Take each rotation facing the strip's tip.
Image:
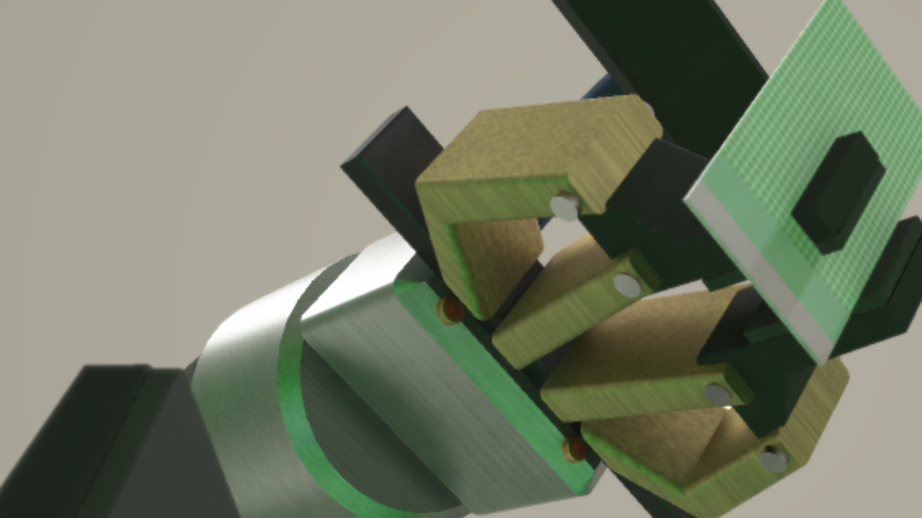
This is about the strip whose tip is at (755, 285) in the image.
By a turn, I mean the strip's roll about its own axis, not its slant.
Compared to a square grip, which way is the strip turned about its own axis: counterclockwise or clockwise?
Counterclockwise
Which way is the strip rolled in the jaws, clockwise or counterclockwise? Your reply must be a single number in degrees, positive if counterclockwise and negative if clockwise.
2
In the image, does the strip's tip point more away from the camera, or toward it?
Toward
